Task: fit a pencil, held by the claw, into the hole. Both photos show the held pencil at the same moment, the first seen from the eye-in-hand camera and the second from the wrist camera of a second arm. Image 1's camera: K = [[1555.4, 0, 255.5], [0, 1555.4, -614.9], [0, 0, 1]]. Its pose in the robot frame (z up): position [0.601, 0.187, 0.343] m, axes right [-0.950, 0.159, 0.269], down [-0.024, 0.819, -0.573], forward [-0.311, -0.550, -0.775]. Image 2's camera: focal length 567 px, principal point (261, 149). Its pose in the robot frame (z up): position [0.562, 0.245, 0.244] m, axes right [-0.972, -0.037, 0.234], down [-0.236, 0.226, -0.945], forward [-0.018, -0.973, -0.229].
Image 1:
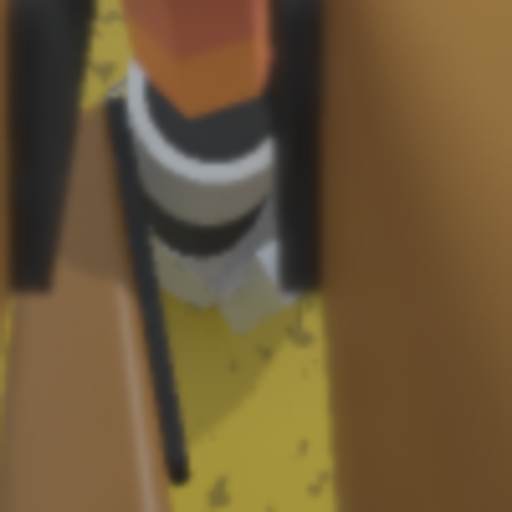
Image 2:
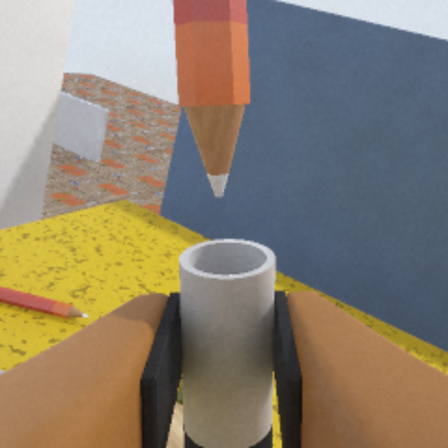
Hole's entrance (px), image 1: (216, 83)
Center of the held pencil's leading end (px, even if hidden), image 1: (215, 102)
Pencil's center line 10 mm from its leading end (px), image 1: (208, 58)
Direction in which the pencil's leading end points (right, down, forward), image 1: [0.03, 0.66, 0.75]
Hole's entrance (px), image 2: (227, 257)
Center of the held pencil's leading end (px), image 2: (218, 196)
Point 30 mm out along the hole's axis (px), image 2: (226, 66)
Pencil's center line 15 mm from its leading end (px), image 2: (214, 94)
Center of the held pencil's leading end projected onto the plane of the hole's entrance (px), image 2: (219, 266)
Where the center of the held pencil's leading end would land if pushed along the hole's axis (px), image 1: (211, 126)

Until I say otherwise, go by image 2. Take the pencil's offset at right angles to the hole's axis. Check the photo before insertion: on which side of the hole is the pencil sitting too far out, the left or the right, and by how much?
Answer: The left, 1.2 mm

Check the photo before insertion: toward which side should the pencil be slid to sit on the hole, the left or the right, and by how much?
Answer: The right, 1.2 mm

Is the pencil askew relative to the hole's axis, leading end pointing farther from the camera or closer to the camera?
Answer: Closer

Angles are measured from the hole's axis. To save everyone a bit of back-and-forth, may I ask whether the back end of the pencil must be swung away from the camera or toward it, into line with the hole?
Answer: Toward

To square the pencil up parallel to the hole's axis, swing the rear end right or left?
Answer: Right

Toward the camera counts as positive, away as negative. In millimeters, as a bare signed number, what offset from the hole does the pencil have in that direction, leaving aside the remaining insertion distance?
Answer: 3.1

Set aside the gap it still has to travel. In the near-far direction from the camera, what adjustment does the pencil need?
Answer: Move it farther from the camera.

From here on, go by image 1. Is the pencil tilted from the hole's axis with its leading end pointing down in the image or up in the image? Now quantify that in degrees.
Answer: 7° down

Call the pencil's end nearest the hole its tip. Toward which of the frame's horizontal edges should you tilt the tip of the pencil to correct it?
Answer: Toward the top edge
